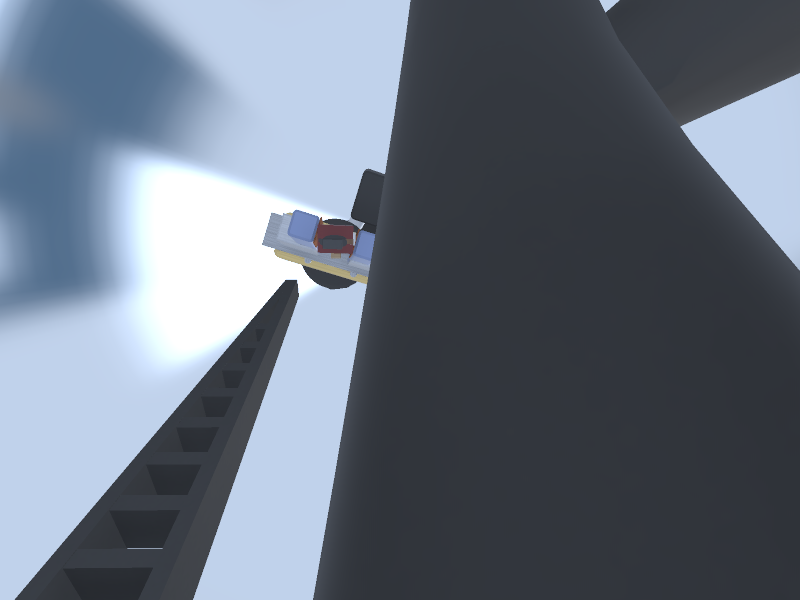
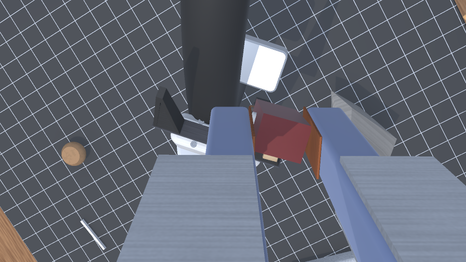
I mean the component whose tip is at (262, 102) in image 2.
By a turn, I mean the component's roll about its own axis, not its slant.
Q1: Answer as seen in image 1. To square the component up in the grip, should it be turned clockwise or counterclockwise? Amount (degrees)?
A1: clockwise, 15 degrees

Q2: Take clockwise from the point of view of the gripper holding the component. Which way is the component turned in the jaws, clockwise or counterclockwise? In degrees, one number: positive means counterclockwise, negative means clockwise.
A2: -15

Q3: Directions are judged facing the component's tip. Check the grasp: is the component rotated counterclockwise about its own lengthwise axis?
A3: yes

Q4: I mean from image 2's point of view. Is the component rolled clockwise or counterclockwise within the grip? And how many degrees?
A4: clockwise, 15 degrees
